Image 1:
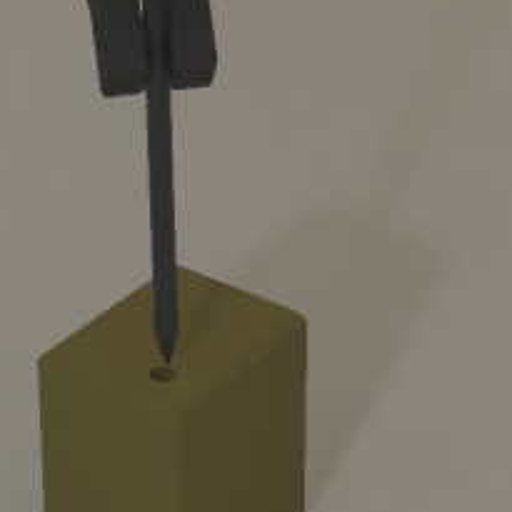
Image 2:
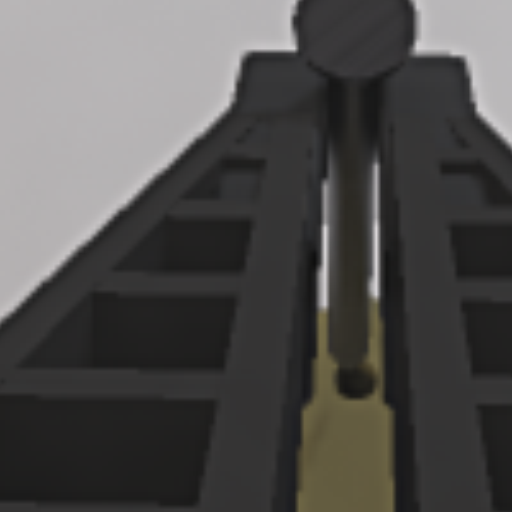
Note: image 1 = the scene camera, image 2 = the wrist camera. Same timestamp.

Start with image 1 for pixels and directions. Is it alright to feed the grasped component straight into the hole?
No. Tilt the grasped component's back end 6° toward the camera, pivoting on its bottom. Shift the grasped component 1 mm left. Then slide it straight in.
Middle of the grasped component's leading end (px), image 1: (167, 364)
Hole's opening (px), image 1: (163, 374)
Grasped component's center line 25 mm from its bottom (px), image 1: (163, 235)
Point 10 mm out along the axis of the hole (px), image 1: (162, 326)
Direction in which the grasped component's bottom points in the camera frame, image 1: [0.08, 0.84, 0.54]
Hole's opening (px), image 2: (355, 379)
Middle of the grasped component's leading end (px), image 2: (348, 368)
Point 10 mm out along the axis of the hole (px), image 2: (356, 336)
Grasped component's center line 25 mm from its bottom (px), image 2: (350, 277)
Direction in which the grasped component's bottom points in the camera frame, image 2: [-0.01, 0.57, 0.82]
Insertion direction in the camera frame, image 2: [-0.01, 0.65, 0.76]
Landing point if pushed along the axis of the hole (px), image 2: (348, 377)
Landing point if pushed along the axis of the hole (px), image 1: (167, 374)
